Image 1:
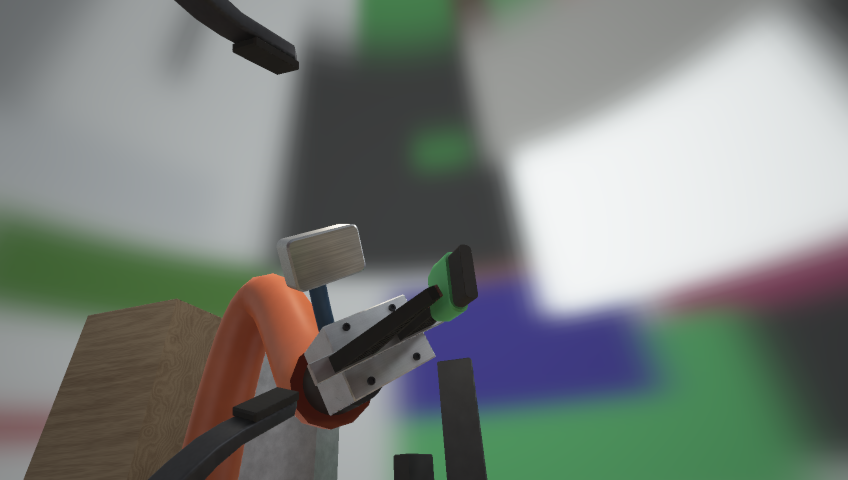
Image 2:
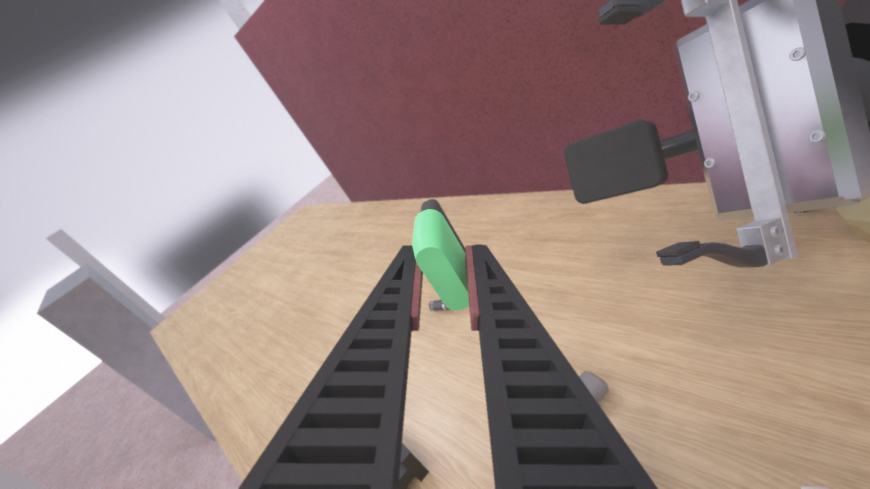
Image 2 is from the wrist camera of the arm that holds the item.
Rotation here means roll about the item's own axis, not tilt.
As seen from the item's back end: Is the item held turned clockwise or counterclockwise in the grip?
Counterclockwise
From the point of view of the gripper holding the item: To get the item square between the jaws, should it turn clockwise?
Yes
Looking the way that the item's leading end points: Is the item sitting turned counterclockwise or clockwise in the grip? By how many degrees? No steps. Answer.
27° counterclockwise
